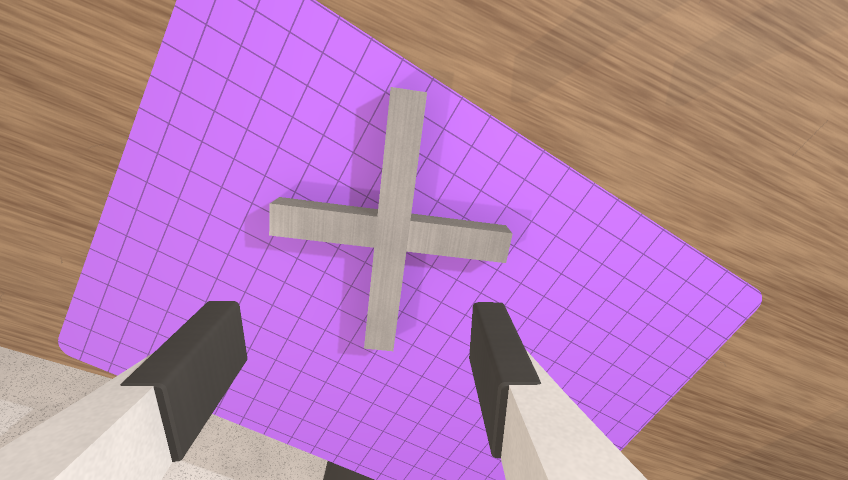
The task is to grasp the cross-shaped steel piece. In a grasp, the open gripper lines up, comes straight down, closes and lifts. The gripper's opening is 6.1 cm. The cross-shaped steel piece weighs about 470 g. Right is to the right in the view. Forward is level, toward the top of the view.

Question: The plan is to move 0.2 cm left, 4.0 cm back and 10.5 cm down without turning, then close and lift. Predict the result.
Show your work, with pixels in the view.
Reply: Open fingertips: [328, 290] and [437, 291]
Their height above the table: 0.5 cm
Way in: clear.
The fingers overlap it by 1.0 cm from their tips.
Width at the pads: 1.8 cm
Once gripped, the pads press on it head-on.
Weight: about 470 g
Center of mass: [392, 230], 3.7 cm horizontally from the middle of where it's gripped
The pads can hold that.
Answer: It's held firmly, and lifts cleanly.

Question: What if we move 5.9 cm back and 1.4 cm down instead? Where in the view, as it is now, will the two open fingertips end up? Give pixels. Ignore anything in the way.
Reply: [286, 454] and [458, 452]

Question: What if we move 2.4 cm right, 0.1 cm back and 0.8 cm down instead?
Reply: [338, 318] and [544, 318]
